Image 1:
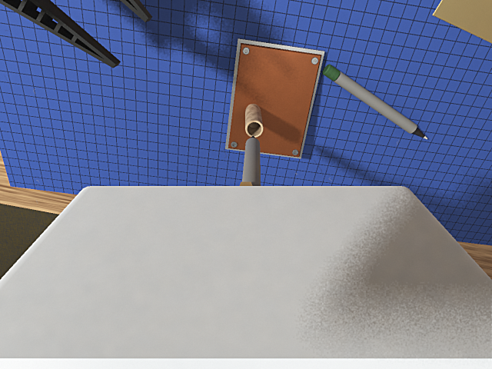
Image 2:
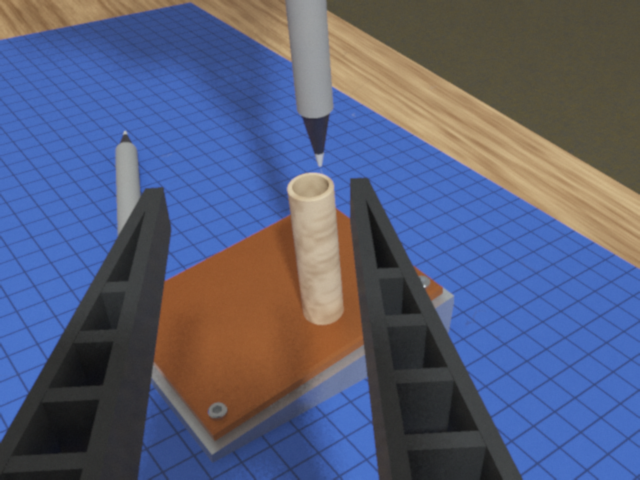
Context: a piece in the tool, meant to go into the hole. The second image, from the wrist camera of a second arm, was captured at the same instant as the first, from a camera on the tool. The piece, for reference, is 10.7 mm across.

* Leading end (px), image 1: (253, 136)
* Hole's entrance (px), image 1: (254, 129)
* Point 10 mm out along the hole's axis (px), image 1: (254, 133)
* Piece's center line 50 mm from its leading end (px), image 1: (252, 158)
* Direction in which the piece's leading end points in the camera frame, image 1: [0.03, -0.42, 0.91]
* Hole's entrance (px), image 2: (310, 185)
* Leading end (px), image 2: (320, 165)
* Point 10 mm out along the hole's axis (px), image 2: (307, 159)
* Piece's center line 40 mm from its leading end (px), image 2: (309, 49)
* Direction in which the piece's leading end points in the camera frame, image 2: [0.07, 0.73, 0.68]
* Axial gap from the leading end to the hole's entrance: 6 mm
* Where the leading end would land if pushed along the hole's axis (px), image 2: (321, 181)
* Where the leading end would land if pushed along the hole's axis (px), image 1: (252, 133)
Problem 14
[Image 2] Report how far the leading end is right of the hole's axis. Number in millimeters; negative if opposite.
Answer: 4
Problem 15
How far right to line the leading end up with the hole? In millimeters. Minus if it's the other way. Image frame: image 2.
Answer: -4
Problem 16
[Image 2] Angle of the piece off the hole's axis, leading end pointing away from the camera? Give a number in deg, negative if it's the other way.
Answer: 2
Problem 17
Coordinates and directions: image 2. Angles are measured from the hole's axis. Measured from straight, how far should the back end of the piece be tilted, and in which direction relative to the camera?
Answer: 2°, away from the camera
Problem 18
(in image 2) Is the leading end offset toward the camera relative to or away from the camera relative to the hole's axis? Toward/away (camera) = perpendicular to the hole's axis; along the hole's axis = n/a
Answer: Away
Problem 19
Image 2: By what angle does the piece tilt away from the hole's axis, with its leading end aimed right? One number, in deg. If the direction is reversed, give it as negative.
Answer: 0
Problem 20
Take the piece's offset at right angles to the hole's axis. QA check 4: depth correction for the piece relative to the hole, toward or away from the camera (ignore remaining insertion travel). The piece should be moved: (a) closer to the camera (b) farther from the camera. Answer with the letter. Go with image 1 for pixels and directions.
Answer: a
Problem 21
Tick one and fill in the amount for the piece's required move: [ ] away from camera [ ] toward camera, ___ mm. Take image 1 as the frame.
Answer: Toward camera, 4 mm
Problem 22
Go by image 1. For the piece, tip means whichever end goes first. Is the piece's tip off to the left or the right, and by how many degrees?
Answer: The right, 2°
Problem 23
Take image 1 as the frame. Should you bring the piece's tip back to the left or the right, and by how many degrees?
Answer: The left, 2°
